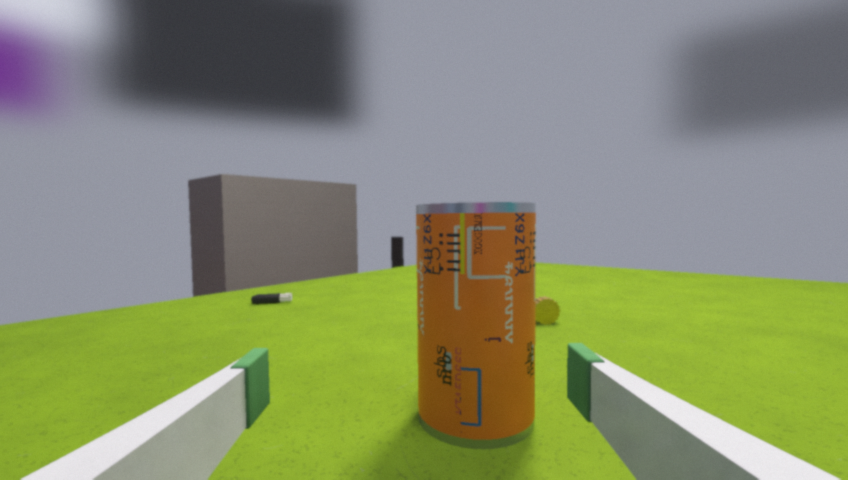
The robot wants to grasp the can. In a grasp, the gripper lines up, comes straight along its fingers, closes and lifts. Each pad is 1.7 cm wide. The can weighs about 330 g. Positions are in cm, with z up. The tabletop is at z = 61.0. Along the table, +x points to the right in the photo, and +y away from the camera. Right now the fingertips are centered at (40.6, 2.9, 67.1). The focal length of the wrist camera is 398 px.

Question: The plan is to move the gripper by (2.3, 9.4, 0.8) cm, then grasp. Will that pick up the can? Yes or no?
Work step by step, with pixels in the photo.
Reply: Open fingertips: (371, 298) and (547, 295)
Their height above the table: 6.9 cm
Way in: clear.
The fingers overlap it by 3.8 cm from their tips.
Width at the pads: 6.5 cm
Once gripped, the pads press on it head-on.
Weight: about 330 g
Center of mass: (475, 312)
The pads can hold that.
Answer: Yes

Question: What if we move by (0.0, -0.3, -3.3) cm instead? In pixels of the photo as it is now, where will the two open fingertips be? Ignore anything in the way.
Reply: (268, 474) and (569, 468)

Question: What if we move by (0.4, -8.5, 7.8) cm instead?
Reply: (15, 23) and (845, 21)

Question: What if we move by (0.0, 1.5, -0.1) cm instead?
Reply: (285, 362) and (552, 357)

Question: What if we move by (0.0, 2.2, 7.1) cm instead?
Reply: (285, 174) and (548, 172)

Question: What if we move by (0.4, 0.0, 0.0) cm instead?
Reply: (281, 376) and (578, 371)

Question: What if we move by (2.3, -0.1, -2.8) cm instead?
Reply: (337, 456) and (633, 451)

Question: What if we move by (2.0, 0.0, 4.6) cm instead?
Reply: (325, 242) and (627, 239)

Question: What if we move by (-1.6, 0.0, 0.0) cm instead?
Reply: (224, 376) and (521, 371)
